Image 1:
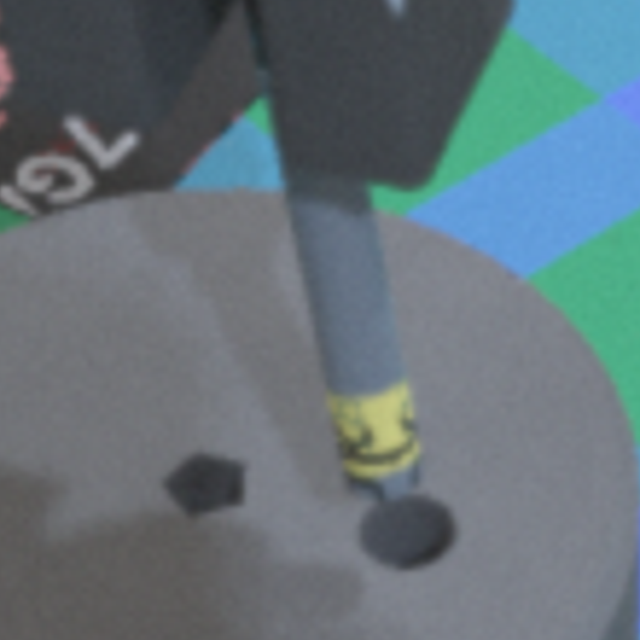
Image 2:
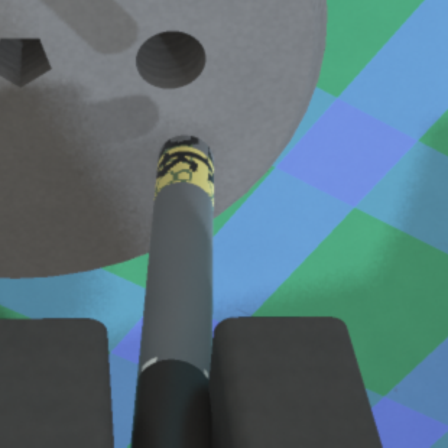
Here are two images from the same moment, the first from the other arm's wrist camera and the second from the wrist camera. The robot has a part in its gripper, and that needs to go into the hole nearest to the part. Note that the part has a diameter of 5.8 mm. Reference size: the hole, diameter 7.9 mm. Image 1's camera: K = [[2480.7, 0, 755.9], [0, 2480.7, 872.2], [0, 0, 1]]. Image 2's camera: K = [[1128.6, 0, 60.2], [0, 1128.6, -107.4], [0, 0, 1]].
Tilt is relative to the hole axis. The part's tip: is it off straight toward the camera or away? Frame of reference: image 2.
Away, by 10.5°.
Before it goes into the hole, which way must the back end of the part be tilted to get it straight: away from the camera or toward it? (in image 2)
The back end must be tilted 10.5° away from the camera.
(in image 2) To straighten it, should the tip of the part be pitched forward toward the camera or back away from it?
The tip should be pitched forward toward the camera.
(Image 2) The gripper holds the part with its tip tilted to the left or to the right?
The tip is tilted to the right.
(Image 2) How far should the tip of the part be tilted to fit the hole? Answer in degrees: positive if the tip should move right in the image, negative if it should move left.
-6.4°
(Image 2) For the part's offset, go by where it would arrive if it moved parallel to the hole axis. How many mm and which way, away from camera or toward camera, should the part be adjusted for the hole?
5 mm toward the camera.
